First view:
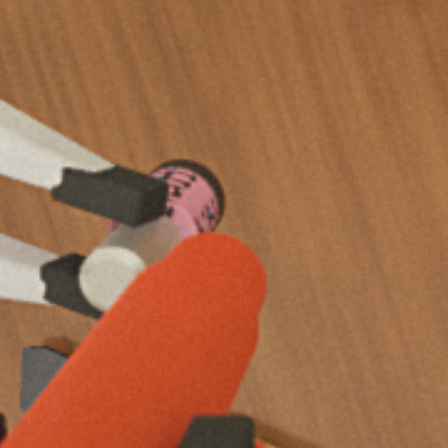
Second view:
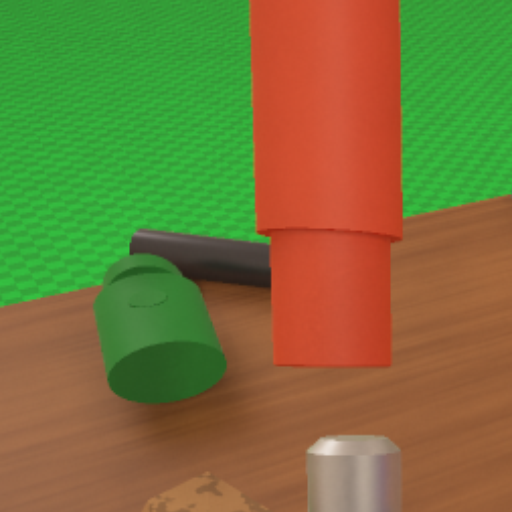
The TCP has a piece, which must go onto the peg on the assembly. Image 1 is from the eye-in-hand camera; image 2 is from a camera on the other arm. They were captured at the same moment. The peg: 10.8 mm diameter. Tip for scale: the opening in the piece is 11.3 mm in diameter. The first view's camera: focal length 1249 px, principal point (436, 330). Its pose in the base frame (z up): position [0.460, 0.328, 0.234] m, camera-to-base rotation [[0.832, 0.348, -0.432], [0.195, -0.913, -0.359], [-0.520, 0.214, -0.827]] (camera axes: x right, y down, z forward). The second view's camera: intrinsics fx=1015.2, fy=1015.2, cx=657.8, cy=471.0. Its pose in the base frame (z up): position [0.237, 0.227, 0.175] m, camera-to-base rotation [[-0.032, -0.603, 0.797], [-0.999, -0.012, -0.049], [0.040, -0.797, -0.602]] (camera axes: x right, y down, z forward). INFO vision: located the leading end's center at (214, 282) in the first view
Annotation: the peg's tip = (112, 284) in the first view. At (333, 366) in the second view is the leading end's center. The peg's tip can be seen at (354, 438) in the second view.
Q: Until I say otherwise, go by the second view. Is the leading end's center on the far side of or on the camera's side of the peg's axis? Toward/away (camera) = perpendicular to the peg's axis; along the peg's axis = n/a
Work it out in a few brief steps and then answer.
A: The second view: leading end at (333, 366), peg at (354, 438)
The first view: leading end at (214, 282), peg at (112, 284)
Let g be the gap along the axis, d the offset away from the second view's camera, and s the offset to the right in the second view
s ≈ -2.3 mm
In the second view it looks 9.6 mm out along the axis: 1.0 g + 0.09 d = 9.6
In the first view it looks 10.6 mm across the axis (right is positive): 0.71 d + 0.7 s = 10.6
Solving: g = 8.1 mm, d = 17.2 mm
Answer: far side
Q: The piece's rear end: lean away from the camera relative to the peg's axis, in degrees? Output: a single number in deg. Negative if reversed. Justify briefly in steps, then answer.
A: If it were straight, the piece would be seen about 89° from end-on
It's seen about 89° from end-on
Its rear end leans 89 - 89 = 0°
Answer: 0
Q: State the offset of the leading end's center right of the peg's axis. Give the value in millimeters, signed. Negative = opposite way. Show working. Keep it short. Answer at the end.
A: Leading end at (333, 366), peg at (354, 438)
Gap along the axis ≈ 8.0 mm
Pushed straight on, it lands at (334, 426)
Its miss has a component of 19.2 px left
Scale that way ≈ 8.26 px/mm
Offset = 19.2 / 8.26 = 2.3 mm
Answer: -2.3
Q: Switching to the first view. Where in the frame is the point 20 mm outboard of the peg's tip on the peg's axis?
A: (72, 332)
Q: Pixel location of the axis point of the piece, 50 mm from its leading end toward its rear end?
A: (121, 436)
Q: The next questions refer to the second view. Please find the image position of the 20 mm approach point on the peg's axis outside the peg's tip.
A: (351, 267)
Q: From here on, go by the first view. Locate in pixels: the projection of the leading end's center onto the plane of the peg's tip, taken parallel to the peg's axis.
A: (225, 264)
